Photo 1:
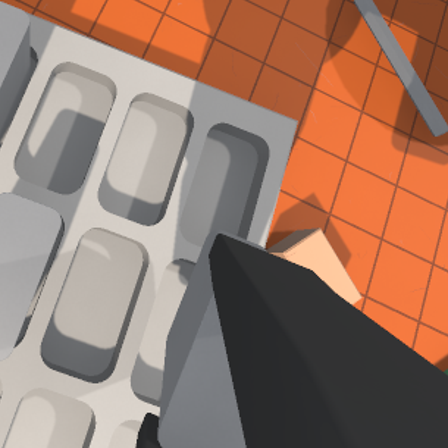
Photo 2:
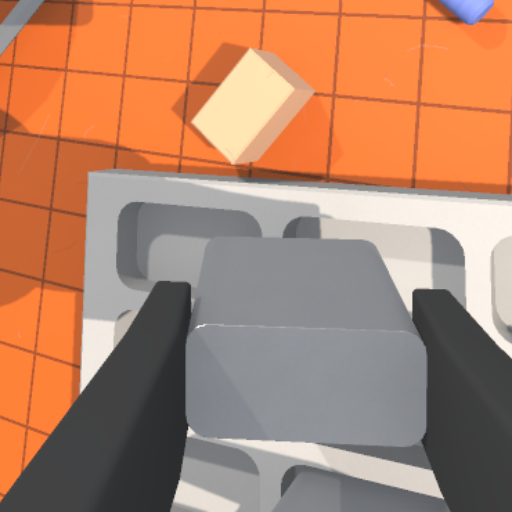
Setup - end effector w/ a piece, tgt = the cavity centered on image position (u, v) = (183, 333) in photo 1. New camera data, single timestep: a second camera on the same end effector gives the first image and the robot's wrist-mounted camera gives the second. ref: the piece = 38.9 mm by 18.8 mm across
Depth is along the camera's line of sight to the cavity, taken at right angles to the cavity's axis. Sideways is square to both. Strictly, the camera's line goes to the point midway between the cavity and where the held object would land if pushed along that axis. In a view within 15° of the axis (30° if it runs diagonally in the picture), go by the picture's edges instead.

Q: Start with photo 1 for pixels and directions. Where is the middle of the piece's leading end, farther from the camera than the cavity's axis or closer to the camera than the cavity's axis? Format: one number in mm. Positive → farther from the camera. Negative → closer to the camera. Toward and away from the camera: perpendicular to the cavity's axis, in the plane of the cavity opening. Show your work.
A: Photo 1: leading end at [216, 299], cavity at [183, 333]
Photo 2: leading end at [291, 279], cavity at [368, 273]
Let g be the gap along the axis, d the offset away from photo 1's camera, and s the offset downward in photo 1
s ≈ -12.7 mm
In photo 1 it looks 5.1 mm out along the axis: 0.27 g + 0.95 d + 0.11 s = 5.1
In photo 2 it looks 14.4 mm out along the axis: 0.3 g - 0.65 d - 0.7 s = 14.4
Solving: g = 20.5 mm, d = 1.0 mm
Answer: 1.0
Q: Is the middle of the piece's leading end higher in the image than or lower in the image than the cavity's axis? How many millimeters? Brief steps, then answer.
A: Leading end at [216, 299], cavity at [183, 333]
Gap along the axis ≈ 20.5 mm
Pushed straight in, it lands at [197, 294]
Its miss has a component of 41.7 px up in the image
Scale that way ≈ 3.28 px/mm
Offset = 41.7 / 3.28 = 12.7 mm
Answer: higher, 12.7 mm
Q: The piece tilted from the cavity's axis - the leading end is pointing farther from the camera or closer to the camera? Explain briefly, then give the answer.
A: Leading end at [216, 299]
30 mm back along its center line: [222, 347]
If it were straight, that would be at [255, 308]
The difference has a component of 18.0 px closer to the camera
At about 4.07 px/mm, that's 18.0 / 4.07 = 4.4 mm
Its tail end leans asin(4.4 / 30) = 8° that way, so its leading end points farther from the camera
Answer: farther
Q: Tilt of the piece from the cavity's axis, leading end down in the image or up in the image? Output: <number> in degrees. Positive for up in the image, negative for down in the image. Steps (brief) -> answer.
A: Leading end at [216, 299]
30 mm back along its center line: [222, 347]
If it were straight, that would be at [255, 308]
The difference has a component of 47.9 px down in the image
At about 4.42 px/mm, that's 47.9 / 4.42 = 10.8 mm
Its tail end leans asin(10.8 / 30) = 21° that way, so its leading end points up in the image
Answer: 21
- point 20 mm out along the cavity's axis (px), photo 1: [200, 343]
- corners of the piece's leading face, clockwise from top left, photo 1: [210, 225], [272, 250], [222, 372], [162, 347]
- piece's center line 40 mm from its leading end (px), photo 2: [302, 369]
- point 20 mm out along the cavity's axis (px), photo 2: [347, 290]
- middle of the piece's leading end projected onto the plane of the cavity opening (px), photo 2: [317, 263]
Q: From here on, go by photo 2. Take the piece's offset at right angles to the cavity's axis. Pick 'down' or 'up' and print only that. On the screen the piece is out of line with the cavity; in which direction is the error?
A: up
